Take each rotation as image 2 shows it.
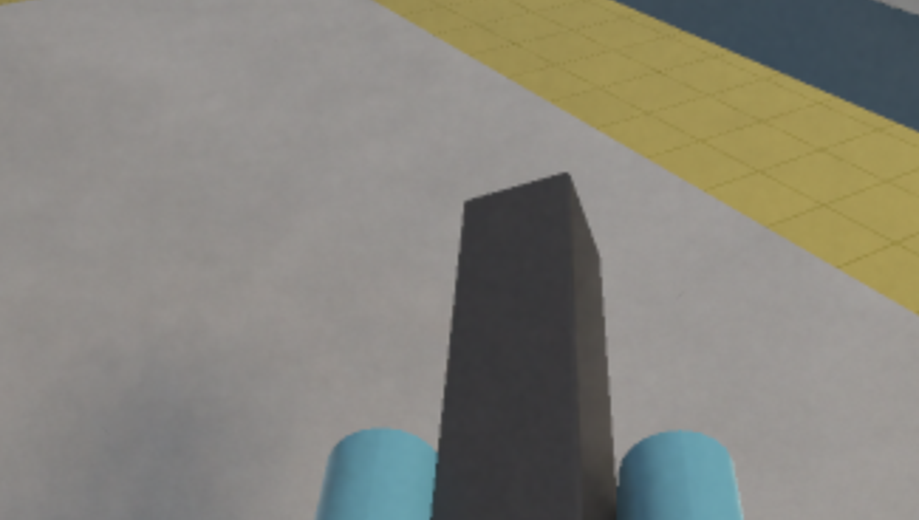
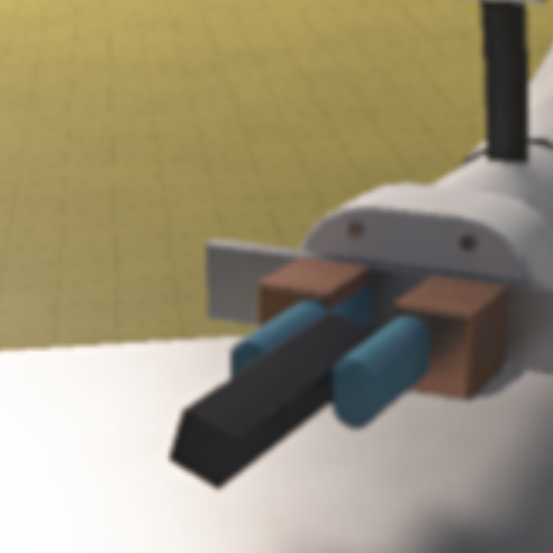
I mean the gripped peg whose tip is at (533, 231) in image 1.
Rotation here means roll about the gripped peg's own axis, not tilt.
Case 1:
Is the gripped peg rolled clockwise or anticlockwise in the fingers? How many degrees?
19° clockwise
